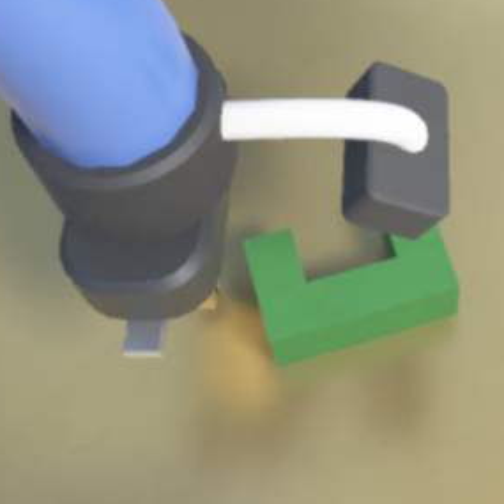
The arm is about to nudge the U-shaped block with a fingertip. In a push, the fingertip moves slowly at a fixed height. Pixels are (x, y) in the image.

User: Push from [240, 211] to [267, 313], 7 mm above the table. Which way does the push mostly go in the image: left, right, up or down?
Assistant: down

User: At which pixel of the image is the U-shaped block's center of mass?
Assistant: [354, 286]

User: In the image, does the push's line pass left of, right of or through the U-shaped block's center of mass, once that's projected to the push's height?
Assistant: Left of it

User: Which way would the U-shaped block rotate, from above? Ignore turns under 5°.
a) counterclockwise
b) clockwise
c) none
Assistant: a
